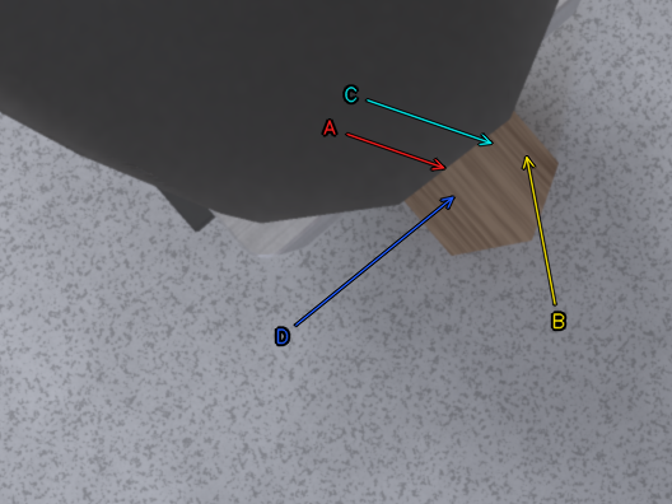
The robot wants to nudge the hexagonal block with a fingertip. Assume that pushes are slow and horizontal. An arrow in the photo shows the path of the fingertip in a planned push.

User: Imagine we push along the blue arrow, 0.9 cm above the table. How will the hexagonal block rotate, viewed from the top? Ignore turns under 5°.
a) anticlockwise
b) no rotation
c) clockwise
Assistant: b
